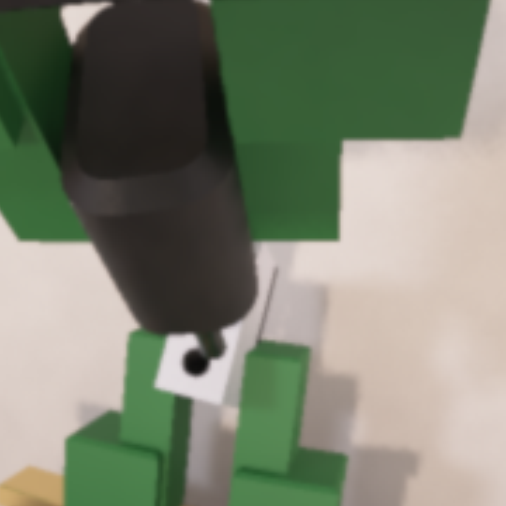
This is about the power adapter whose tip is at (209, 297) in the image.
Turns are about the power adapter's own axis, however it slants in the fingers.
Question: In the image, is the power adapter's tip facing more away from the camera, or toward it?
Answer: Away
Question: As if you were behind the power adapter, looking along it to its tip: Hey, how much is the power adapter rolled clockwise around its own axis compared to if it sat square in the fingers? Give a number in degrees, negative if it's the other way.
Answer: -9
